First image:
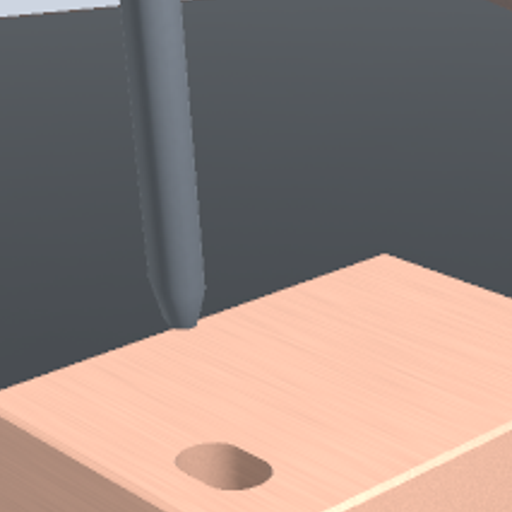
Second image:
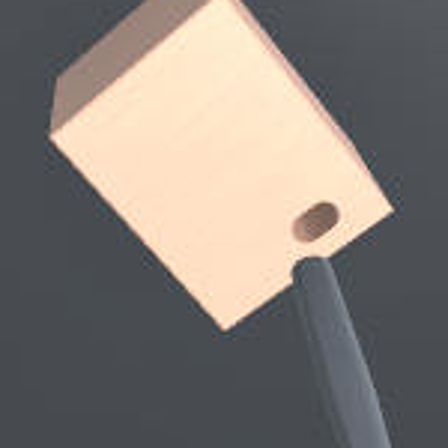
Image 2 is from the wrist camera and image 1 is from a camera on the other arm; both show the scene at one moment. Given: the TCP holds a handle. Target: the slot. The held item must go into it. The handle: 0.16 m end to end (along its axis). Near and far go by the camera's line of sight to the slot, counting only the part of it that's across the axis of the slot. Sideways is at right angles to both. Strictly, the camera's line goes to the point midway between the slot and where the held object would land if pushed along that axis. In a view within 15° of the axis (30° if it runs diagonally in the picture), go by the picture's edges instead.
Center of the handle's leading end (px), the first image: (180, 320)
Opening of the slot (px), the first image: (223, 465)
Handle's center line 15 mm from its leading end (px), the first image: (166, 173)
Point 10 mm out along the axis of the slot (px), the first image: (215, 378)
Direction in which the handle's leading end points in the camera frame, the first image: [0.01, 0.86, 0.51]
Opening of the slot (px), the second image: (315, 222)
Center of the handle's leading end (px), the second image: (308, 261)
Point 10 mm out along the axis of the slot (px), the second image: (322, 239)
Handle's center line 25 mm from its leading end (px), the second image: (323, 311)
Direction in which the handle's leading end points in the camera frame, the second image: [0.08, -0.49, 0.87]
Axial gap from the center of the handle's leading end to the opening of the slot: 15 mm
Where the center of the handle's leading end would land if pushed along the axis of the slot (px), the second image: (297, 236)
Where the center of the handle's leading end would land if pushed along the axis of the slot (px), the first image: (192, 450)

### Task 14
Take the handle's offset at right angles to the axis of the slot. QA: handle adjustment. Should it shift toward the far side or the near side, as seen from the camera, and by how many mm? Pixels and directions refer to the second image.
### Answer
Near side, 1 mm

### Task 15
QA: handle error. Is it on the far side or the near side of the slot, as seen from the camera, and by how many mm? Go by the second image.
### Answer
Far side, 1 mm

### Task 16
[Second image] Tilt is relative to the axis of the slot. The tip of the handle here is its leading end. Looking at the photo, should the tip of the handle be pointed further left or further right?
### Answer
It should be pointed further left.

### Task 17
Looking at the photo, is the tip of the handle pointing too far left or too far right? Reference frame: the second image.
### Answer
It's pointing too far right.

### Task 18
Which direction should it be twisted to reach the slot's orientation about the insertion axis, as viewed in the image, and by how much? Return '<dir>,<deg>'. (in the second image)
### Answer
counterclockwise,21

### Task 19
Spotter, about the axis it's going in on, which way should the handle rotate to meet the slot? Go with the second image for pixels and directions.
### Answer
Counterclockwise

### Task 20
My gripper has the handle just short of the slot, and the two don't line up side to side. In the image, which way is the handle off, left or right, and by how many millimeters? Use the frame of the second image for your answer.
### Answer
Left, 5 mm

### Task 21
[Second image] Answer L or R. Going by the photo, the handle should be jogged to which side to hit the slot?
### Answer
R

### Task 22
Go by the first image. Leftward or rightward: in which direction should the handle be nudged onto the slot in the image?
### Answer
Rightward

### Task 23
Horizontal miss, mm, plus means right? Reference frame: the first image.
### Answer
-3 mm

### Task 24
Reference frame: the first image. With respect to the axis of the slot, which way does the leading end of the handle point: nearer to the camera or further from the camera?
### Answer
Nearer
